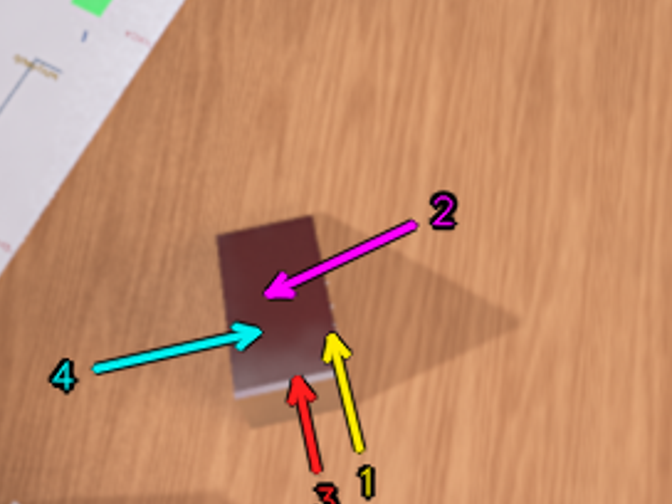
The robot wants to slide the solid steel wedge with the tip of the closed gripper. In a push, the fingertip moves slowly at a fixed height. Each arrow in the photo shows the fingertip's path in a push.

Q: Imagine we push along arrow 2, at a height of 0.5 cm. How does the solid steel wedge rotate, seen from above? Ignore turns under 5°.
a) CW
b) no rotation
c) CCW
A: c
